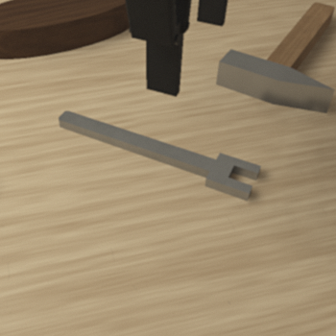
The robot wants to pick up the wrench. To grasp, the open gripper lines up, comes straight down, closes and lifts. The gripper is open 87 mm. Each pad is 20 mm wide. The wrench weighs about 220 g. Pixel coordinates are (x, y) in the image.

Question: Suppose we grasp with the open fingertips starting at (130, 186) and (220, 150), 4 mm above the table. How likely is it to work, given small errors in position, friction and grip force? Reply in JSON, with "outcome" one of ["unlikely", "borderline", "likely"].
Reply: {"outcome": "likely"}
